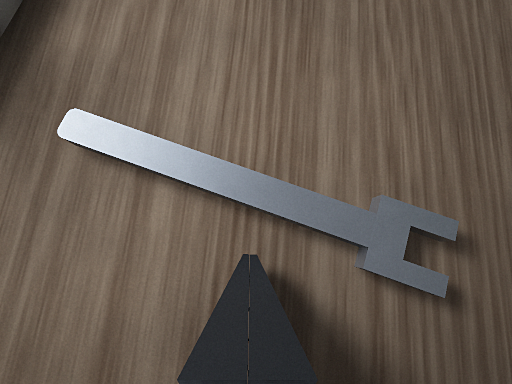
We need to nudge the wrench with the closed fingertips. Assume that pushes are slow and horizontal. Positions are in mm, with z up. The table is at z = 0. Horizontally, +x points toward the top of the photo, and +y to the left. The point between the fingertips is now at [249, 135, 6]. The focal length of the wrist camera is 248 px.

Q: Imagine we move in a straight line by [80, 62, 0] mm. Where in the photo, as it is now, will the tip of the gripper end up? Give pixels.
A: [140, 112]

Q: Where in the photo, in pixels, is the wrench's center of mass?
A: [267, 195]

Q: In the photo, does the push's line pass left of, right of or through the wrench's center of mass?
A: Left of it

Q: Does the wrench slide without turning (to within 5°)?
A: No

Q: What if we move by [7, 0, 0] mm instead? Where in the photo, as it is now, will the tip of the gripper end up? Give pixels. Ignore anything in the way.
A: [249, 247]

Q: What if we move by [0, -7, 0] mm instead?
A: [263, 262]
